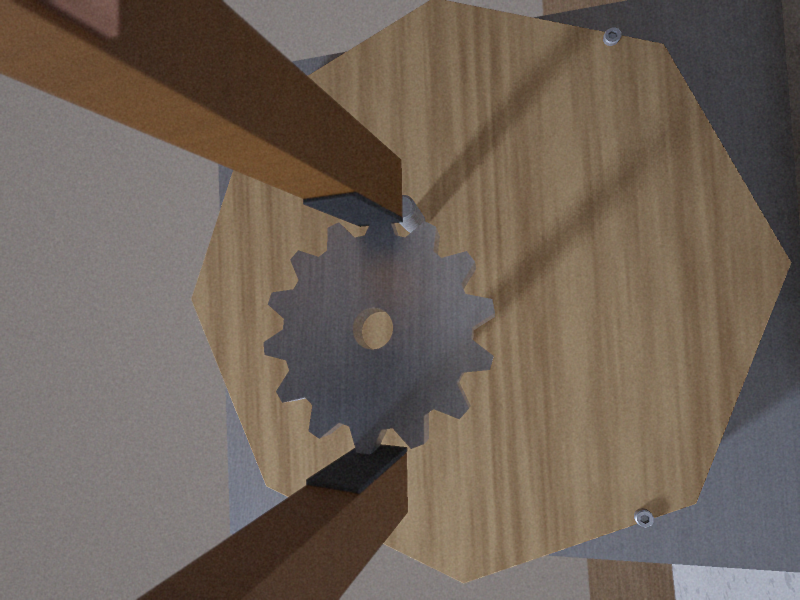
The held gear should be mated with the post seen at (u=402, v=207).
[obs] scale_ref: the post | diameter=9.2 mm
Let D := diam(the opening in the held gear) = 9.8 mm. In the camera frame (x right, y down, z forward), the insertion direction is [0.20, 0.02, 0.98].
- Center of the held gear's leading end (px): (380, 331)
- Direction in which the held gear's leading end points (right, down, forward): [0.21, 0.16, 0.96]
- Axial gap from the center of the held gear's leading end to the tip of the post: 41.7 mm
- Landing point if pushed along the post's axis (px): (410, 325)
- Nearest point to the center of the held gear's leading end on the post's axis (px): (369, 167)

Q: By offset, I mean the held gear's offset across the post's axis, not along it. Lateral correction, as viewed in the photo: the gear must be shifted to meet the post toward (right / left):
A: Left

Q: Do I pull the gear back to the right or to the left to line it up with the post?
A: left

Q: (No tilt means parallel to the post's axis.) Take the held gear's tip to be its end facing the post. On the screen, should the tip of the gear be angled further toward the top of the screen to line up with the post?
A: Yes

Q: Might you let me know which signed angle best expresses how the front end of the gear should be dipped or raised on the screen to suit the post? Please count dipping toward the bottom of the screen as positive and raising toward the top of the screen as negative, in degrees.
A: -7.8°

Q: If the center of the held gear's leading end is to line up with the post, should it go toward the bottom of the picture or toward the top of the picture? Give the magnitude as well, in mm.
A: 41.5 mm up
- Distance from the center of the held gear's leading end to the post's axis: 41.6 mm
